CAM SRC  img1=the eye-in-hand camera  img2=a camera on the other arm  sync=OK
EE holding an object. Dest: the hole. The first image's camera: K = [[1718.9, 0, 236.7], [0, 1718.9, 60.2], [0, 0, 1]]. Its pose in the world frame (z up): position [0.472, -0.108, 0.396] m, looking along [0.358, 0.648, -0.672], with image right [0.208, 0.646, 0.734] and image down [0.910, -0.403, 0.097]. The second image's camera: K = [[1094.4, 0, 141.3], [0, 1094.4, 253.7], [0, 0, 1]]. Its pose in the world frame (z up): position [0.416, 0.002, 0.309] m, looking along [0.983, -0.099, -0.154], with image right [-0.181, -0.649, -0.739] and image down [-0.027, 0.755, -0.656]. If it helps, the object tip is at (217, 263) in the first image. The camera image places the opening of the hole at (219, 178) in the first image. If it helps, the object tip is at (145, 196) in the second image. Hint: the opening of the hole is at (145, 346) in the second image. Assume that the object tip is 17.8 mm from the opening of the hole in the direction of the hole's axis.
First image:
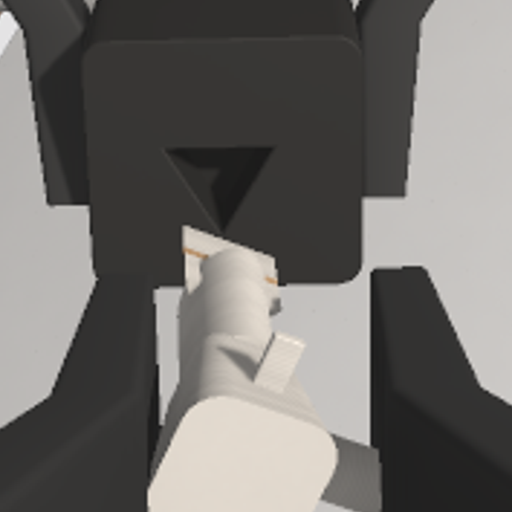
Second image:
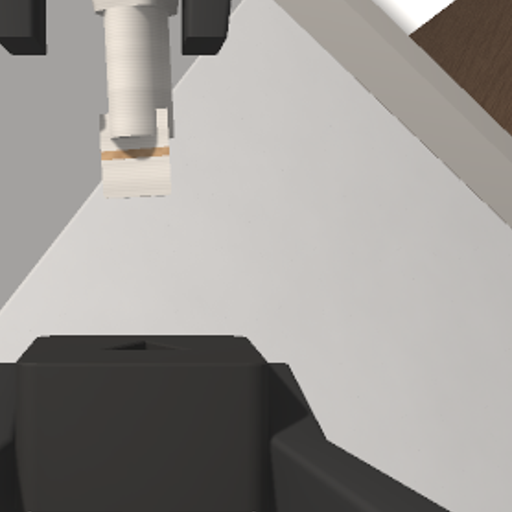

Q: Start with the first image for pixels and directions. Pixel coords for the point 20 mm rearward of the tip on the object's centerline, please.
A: (227, 382)
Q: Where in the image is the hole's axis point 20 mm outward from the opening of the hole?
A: (217, 273)
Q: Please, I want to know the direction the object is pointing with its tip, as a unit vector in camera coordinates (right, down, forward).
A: [-0.05, -0.35, 0.93]
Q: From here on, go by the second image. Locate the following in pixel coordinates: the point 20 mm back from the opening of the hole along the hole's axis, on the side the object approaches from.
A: (145, 178)
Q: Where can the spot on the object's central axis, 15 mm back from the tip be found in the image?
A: (139, 69)
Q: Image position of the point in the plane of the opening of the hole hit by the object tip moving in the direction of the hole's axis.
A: (145, 346)
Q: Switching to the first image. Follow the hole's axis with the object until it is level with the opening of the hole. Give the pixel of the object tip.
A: (219, 179)
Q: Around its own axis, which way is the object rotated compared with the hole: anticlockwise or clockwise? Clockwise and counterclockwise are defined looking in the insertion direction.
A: Clockwise
